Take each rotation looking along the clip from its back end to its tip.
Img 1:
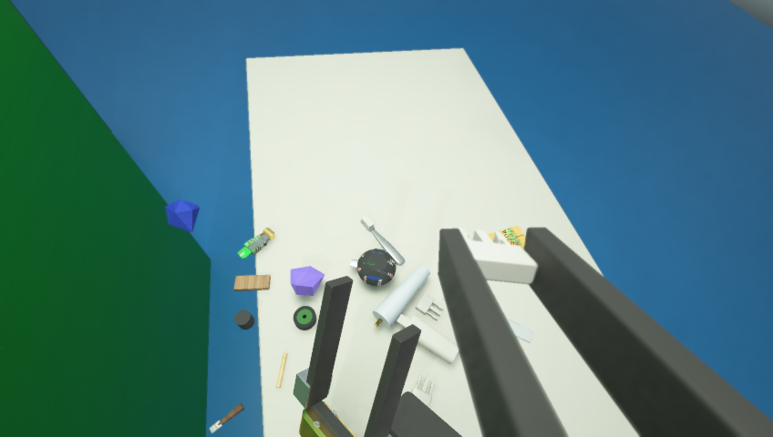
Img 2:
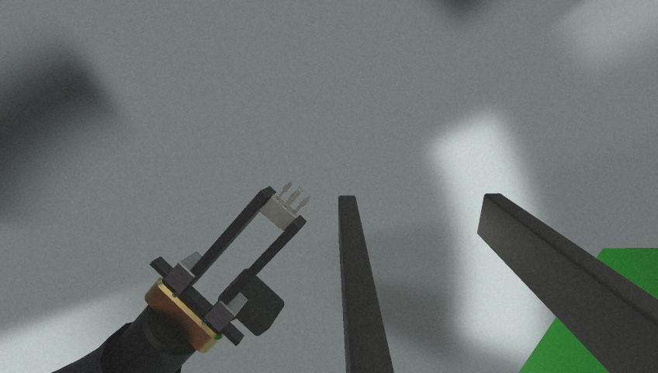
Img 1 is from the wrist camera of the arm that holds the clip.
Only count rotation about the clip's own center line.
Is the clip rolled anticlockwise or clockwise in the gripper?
clockwise
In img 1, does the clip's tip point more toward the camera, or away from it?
away
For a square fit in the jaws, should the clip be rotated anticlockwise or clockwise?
anticlockwise
